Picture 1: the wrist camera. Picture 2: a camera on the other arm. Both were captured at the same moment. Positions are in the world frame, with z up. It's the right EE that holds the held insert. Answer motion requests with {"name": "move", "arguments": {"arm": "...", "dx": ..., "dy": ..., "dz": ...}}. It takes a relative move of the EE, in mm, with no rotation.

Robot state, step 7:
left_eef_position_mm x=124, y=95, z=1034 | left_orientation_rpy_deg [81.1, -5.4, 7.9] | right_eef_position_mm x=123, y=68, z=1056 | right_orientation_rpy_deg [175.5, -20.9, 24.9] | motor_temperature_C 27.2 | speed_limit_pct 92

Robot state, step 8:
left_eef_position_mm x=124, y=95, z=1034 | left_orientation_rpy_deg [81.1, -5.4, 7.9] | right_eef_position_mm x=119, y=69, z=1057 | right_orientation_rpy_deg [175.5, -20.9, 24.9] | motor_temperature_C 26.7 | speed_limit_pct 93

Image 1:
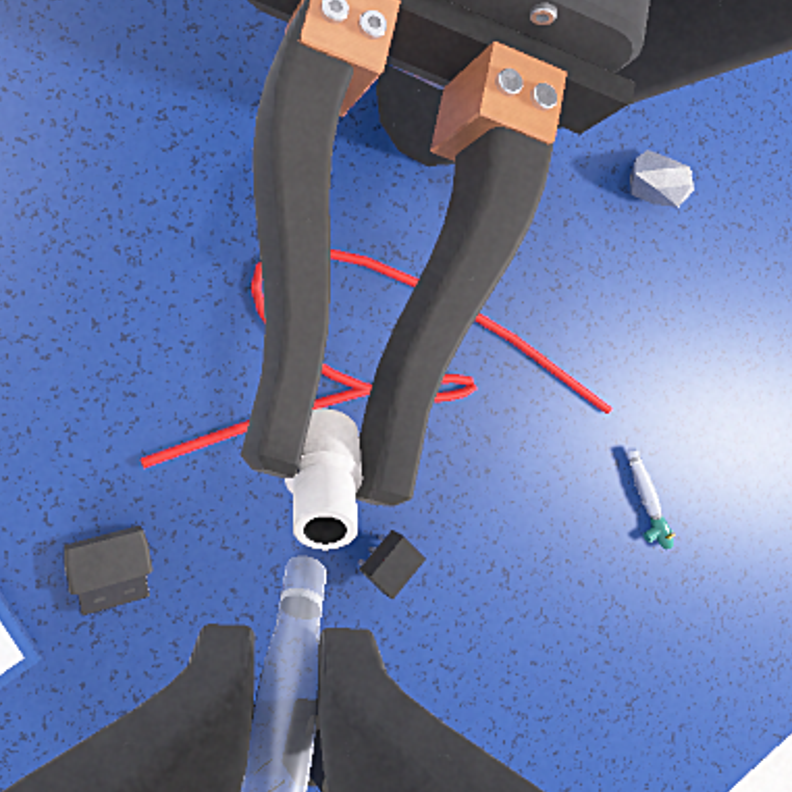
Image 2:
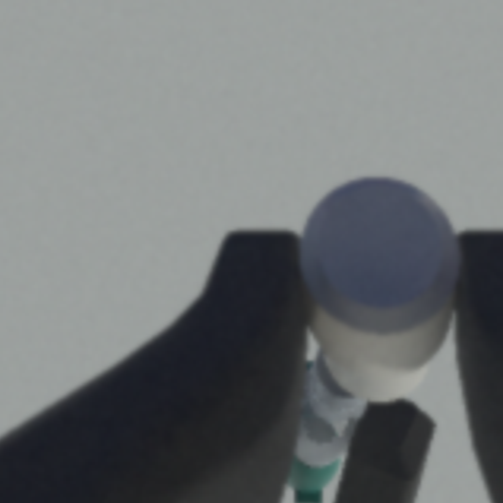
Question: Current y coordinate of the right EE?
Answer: 69 mm

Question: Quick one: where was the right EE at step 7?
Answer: x=123, y=68, z=1056
